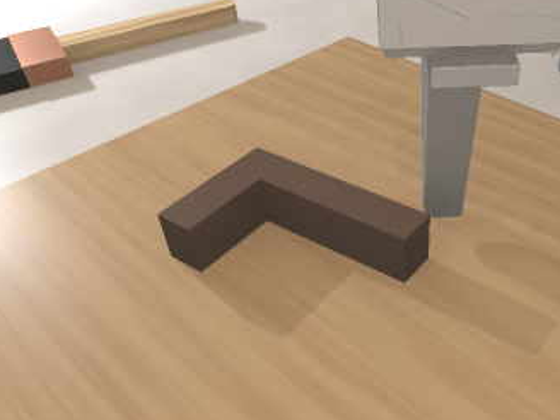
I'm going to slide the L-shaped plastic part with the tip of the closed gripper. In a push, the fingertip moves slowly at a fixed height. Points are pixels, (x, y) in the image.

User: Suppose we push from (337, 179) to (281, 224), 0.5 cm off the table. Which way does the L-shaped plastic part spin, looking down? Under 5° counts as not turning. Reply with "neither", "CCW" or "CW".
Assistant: CCW
